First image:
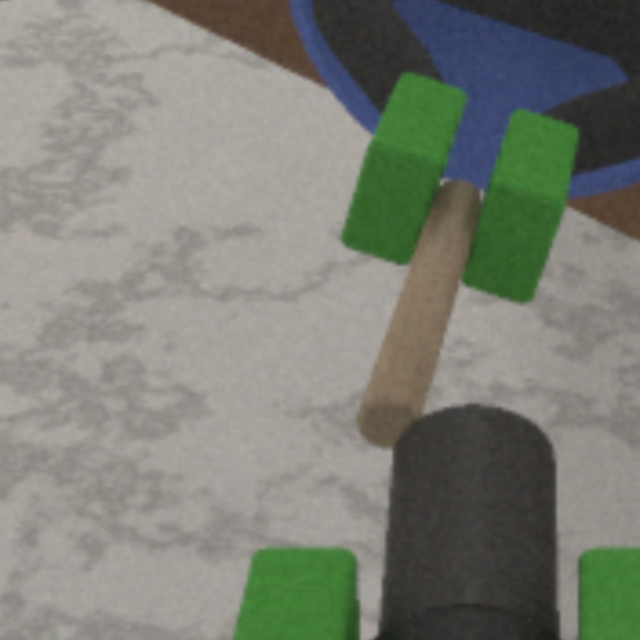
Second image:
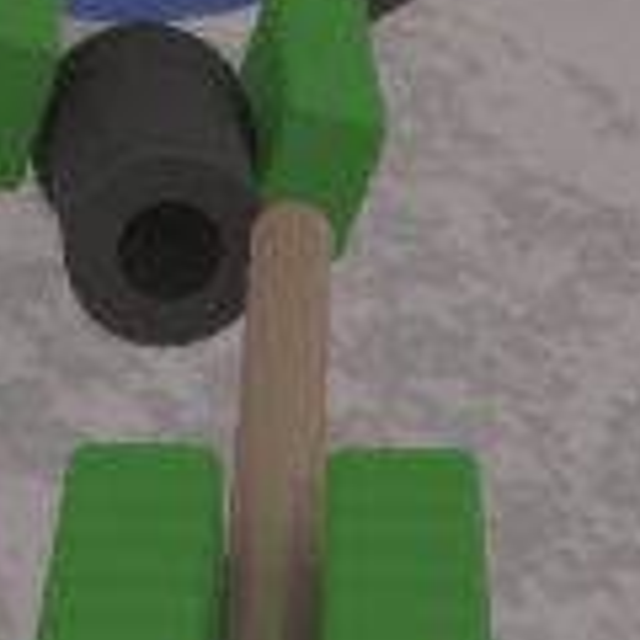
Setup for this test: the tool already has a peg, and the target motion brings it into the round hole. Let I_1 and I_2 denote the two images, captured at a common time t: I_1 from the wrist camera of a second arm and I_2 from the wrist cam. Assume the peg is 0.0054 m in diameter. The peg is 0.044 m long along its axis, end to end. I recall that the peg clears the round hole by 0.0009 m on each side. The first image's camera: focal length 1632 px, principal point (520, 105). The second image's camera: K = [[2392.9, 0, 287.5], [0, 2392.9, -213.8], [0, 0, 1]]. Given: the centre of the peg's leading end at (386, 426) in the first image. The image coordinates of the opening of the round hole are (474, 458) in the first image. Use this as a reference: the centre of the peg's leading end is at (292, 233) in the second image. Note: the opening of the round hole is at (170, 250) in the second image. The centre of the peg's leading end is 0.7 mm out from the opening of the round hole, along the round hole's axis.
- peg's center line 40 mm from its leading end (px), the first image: (453, 216)
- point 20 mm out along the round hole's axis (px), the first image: (478, 301)
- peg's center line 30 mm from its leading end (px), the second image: (277, 521)
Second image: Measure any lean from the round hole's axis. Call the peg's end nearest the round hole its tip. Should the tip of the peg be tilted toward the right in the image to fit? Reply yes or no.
no
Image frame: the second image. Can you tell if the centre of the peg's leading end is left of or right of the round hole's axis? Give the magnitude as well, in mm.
right, 8 mm
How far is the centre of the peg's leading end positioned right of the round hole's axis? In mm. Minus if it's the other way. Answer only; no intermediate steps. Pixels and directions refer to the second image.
8
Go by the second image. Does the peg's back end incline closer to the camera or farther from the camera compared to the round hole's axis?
farther
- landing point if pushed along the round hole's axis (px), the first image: (385, 432)
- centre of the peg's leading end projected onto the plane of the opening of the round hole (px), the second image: (290, 229)
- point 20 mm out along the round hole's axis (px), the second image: (200, 375)
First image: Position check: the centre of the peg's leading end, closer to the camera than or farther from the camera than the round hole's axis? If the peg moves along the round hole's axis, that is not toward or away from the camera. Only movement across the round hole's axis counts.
closer
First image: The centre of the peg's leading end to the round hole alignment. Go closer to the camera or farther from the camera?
farther
